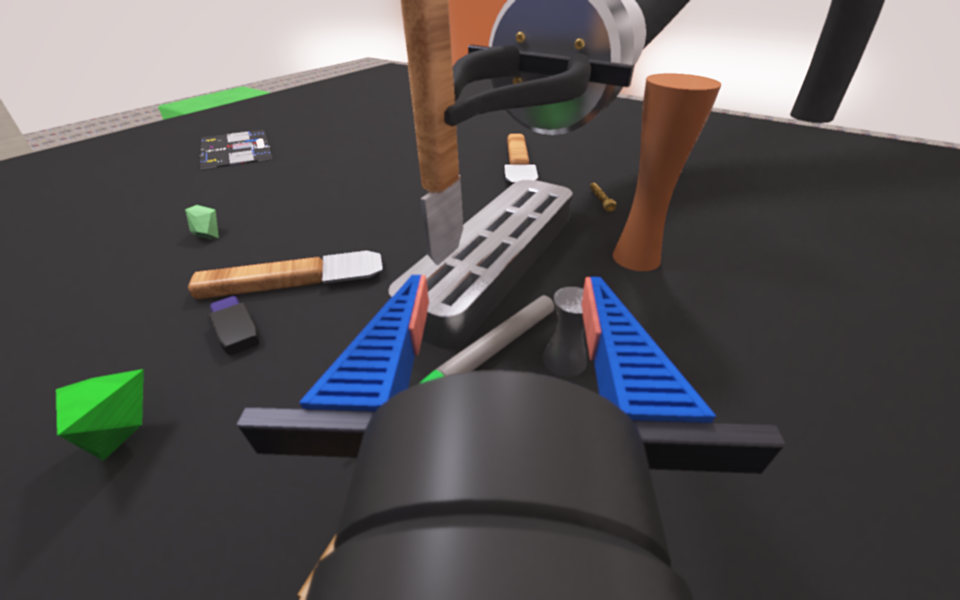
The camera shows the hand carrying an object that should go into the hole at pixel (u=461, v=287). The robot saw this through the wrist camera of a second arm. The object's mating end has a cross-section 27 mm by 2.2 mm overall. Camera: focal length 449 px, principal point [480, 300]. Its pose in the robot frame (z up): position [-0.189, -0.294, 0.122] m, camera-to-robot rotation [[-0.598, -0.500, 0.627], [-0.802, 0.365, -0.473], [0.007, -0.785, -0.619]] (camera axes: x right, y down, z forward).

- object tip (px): [447, 256]
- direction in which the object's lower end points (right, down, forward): [0.03, 0.79, 0.61]
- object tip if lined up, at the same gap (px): [460, 246]
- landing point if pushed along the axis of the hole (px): [449, 297]
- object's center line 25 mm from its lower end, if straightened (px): [445, 207]
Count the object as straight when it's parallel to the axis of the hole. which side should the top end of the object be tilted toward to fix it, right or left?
right
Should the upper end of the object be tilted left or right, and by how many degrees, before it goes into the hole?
Right, 2 degrees
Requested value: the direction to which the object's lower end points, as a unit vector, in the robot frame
[-0.03, -0.03, -1.00]
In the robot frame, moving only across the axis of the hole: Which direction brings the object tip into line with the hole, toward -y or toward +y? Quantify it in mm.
10 mm -y
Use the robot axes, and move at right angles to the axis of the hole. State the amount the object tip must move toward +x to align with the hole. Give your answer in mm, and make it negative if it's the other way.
3
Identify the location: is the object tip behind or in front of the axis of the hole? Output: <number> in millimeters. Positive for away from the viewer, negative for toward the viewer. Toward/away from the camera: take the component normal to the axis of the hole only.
-8
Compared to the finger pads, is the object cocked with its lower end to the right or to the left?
right
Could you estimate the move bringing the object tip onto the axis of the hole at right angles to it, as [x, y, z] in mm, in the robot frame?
[3.5, -9.9, 0.0]
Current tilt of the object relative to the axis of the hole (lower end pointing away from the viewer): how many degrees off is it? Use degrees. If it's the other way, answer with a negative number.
-1
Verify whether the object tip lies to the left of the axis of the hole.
yes
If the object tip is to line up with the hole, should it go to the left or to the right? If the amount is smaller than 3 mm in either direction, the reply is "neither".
right
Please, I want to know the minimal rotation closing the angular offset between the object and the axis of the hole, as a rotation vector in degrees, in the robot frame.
[2, -2, 0]
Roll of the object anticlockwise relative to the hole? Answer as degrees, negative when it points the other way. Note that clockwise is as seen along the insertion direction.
0
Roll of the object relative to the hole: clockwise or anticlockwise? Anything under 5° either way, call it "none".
none
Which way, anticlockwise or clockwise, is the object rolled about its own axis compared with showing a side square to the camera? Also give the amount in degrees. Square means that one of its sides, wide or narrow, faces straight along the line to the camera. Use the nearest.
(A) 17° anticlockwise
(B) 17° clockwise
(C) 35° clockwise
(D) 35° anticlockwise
C
